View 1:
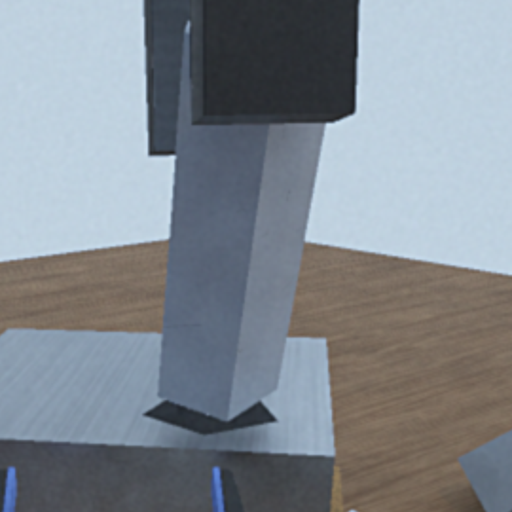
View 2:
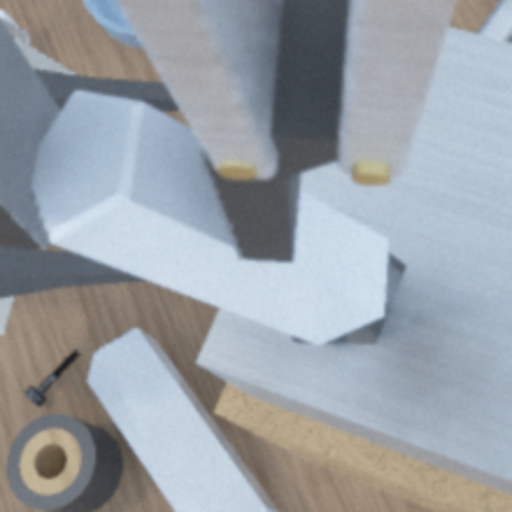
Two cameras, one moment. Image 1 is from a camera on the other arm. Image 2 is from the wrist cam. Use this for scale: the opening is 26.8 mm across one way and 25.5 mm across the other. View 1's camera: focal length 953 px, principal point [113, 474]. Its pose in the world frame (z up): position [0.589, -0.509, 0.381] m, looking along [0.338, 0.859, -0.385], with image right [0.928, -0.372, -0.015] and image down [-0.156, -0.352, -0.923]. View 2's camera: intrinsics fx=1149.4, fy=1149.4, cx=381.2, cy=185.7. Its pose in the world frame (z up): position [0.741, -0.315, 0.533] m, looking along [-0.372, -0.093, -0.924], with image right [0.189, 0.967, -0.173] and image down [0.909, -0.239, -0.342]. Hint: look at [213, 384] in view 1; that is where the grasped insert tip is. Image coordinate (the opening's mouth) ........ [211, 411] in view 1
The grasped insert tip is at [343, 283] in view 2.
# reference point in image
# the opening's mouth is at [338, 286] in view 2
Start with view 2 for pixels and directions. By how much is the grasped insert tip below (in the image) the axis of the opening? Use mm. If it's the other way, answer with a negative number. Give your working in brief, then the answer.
Lower end at [343, 283], opening at [338, 286]
Gap along the axis ≈ 4.8 mm
Pushed straight in, it lands at [348, 290]
Its miss has a component of 4.3 px down in the image
Scale that way ≈ 4.94 px/mm
Offset = 4.3 / 4.94 = 0.9 mm
=> 0.9
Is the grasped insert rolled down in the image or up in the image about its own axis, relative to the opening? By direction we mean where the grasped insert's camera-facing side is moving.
Up
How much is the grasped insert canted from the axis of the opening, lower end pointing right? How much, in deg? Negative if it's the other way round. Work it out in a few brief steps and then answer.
Lower end at [343, 283]
50 mm back along its center line: [171, 202]
If it were straight, that would be at [276, 196]
The difference has a component of 112.5 px left
At about 6.24 px/mm, that's 112.5 / 6.24 = 18.0 mm
Its top leans asin(18.0 / 50) = 21° that way, so its lower end points right
=> 21
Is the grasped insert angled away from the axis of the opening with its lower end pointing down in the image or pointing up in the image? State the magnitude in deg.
Down, 2°
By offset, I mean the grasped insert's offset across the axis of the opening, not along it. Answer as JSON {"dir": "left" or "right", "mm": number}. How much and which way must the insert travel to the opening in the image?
{"dir": "left", "mm": 2.0}
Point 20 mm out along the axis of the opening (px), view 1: [213, 311]
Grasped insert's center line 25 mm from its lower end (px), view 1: [226, 276]
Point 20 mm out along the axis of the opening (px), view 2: [315, 257]
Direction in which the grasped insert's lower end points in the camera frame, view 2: [0.52, 0.32, 0.79]
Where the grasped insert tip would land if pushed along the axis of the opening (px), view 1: [212, 407]
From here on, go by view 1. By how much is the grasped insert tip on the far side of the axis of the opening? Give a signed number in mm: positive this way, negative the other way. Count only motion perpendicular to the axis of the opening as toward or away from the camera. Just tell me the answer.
2.2
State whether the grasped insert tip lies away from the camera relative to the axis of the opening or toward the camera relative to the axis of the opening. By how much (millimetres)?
Away, 2.2 mm
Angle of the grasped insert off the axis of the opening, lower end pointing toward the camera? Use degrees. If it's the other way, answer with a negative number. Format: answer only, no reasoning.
-21
